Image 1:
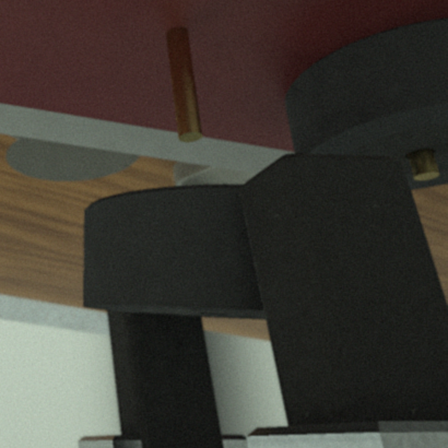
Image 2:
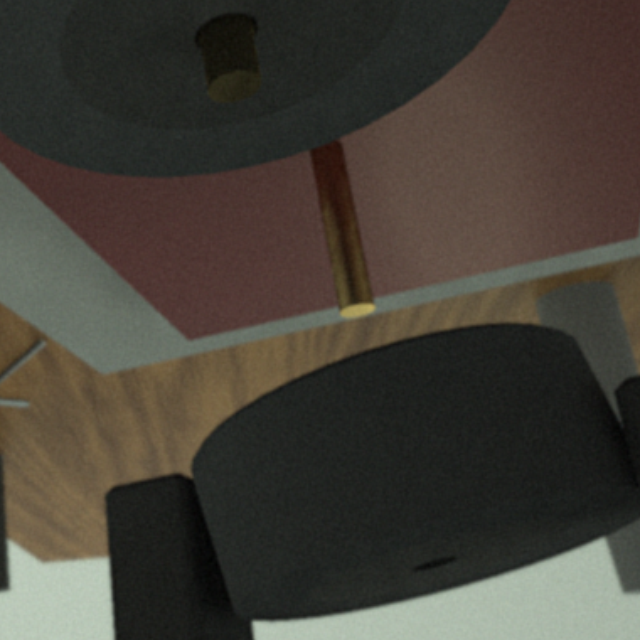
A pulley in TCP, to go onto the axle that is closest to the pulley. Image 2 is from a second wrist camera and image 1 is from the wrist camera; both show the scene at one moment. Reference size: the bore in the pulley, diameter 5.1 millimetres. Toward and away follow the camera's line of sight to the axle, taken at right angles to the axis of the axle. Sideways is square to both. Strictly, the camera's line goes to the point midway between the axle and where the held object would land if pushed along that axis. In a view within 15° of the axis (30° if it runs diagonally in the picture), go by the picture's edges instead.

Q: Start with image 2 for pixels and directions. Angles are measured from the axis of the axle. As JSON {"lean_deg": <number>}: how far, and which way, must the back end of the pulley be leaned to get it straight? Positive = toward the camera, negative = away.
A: {"lean_deg": -3}

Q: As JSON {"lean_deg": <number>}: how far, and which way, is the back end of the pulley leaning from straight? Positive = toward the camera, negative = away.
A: {"lean_deg": 3}

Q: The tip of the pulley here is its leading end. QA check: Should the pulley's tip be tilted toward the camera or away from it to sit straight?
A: The tip should be tilted 3° toward the camera.

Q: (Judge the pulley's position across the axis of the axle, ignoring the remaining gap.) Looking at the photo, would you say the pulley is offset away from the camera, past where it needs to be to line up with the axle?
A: No

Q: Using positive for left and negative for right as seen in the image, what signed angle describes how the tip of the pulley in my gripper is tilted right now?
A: 10°

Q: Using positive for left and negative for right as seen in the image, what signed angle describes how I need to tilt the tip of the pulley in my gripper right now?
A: -10°
